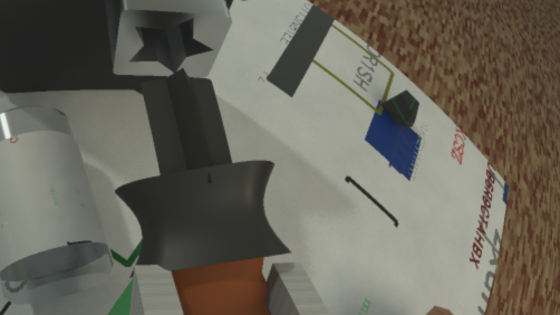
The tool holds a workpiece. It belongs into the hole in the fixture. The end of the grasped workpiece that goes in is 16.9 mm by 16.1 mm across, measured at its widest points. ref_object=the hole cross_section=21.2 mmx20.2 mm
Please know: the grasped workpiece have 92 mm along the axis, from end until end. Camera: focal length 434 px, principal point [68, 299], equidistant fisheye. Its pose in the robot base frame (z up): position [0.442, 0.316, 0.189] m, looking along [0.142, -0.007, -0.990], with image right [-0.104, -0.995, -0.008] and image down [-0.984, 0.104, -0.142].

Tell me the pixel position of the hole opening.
[169, 46]
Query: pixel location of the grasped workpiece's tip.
[173, 84]
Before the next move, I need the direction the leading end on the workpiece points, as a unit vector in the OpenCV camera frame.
[-0.16, -0.99, -0.01]
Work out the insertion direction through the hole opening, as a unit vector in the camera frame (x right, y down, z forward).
[-0.03, -0.99, 0.14]
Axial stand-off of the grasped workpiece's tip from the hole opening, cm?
1.00 cm
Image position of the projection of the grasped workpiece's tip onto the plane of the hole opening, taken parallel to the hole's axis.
[167, 52]
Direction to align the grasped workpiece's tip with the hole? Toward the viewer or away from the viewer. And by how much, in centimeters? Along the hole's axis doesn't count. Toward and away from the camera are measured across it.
0.22 cm toward
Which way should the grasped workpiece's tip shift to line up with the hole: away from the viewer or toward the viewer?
Toward
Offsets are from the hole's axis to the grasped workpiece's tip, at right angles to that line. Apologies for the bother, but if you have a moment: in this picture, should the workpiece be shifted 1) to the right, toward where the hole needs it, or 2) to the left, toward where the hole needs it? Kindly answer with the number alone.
1
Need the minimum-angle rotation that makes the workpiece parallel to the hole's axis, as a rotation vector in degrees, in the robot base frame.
[1, 9, -7]
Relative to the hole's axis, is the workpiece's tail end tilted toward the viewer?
No
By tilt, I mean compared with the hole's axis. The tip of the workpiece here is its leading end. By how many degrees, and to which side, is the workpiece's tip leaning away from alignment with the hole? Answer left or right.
4 degrees, left
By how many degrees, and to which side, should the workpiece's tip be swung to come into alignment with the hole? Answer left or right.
4 degrees, right
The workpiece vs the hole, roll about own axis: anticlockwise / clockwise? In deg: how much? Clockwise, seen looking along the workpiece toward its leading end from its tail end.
17° anticlockwise
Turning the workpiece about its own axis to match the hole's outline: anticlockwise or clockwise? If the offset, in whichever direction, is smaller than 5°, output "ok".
Clockwise
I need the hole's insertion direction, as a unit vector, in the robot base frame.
[1.00, -0.07, 0.00]
